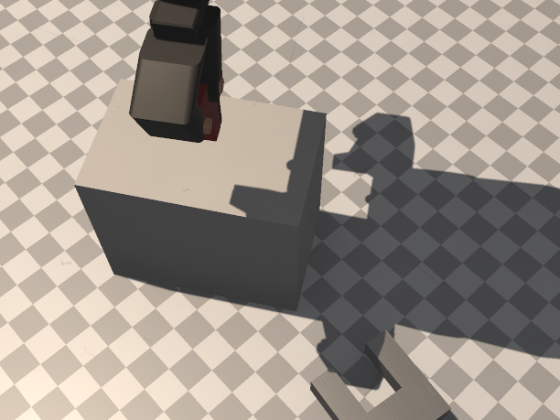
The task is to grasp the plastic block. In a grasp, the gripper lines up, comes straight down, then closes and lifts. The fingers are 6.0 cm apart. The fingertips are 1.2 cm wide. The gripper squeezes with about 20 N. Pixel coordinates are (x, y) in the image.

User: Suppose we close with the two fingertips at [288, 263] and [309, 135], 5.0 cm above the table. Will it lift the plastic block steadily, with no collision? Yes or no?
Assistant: Yes
